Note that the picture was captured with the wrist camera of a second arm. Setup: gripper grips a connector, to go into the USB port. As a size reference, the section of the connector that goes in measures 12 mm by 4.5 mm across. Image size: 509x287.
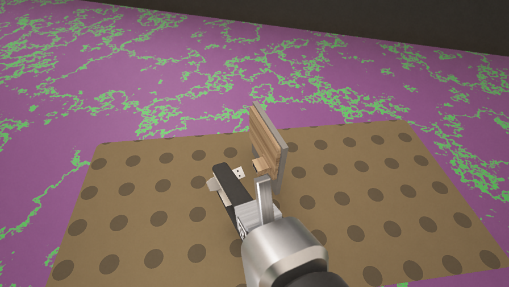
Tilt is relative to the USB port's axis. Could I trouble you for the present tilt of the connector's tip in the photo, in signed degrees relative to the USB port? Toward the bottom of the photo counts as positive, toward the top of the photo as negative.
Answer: -5°
